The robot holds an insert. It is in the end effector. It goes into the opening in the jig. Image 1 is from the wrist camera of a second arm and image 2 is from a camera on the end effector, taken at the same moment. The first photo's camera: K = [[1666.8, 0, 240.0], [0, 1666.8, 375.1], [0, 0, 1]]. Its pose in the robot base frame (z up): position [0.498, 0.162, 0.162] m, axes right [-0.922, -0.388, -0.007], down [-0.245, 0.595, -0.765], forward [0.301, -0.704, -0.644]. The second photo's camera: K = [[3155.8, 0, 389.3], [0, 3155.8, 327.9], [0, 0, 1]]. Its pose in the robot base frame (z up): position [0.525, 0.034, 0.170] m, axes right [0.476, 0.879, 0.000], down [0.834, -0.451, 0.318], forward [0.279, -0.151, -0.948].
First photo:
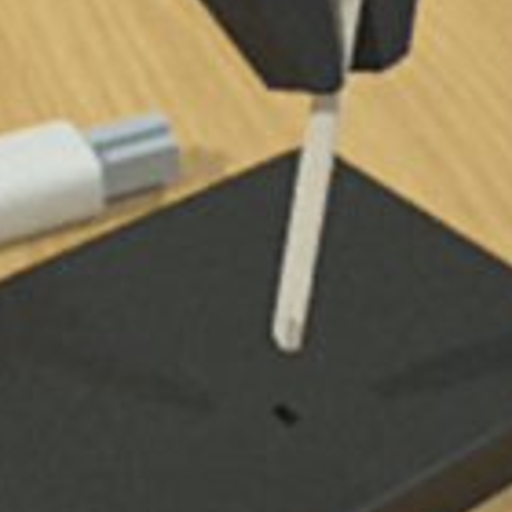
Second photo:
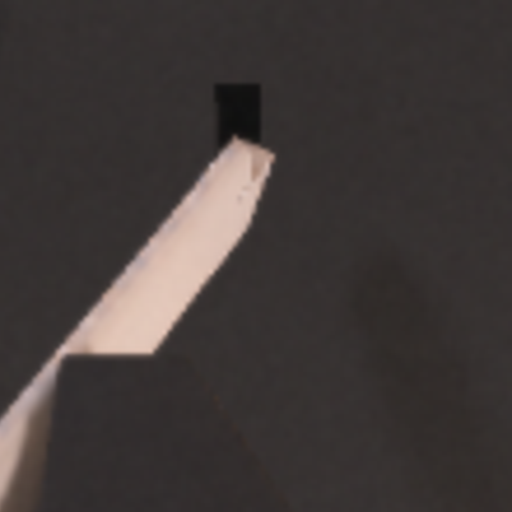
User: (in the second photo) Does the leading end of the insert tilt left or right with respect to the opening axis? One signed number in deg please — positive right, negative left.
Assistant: 9

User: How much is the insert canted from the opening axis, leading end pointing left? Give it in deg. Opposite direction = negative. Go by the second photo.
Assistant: -9

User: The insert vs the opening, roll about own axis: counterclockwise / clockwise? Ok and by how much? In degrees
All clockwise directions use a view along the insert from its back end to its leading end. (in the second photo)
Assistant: 20 degrees clockwise

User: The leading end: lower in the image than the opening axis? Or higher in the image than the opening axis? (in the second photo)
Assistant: higher

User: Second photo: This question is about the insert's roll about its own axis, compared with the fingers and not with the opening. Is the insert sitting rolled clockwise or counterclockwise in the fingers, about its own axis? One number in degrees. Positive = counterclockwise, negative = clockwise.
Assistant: -20

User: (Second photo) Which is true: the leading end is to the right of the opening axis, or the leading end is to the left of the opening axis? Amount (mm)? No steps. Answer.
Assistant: 0.8 mm right

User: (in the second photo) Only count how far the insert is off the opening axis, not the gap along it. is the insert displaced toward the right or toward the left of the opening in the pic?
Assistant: toward the right

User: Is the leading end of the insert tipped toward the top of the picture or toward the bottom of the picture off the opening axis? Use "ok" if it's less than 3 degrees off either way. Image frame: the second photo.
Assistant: ok

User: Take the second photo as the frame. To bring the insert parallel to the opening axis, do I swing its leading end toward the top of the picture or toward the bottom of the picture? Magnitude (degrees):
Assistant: 0 degrees

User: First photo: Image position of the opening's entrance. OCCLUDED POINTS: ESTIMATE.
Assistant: (285, 414)

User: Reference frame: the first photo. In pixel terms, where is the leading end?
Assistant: (285, 341)

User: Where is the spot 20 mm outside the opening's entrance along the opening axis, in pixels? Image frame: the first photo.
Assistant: (287, 294)

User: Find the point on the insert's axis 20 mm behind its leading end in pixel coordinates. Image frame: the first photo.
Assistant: (309, 203)

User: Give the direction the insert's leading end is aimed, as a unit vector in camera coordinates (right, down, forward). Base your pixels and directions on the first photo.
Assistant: [-0.12, 0.82, 0.56]

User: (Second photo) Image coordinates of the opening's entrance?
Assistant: (238, 124)

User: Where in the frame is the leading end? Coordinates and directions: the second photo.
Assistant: (241, 181)

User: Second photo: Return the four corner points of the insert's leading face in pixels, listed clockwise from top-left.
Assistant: (235, 136), (275, 152), (248, 226), (208, 210)

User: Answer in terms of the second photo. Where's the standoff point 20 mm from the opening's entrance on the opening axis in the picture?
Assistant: (217, 239)

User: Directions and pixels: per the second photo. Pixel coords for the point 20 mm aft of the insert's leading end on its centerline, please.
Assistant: (140, 310)

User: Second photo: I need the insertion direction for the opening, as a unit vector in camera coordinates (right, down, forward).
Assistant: [0.00, -0.32, 0.95]

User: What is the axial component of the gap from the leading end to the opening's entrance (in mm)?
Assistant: 13.3

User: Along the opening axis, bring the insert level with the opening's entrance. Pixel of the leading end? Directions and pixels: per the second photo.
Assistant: (253, 109)

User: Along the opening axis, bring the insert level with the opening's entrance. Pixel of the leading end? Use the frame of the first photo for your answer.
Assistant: (284, 419)

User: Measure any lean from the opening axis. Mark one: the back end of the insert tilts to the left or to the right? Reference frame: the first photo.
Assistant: right

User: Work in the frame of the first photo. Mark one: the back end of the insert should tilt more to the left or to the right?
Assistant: left
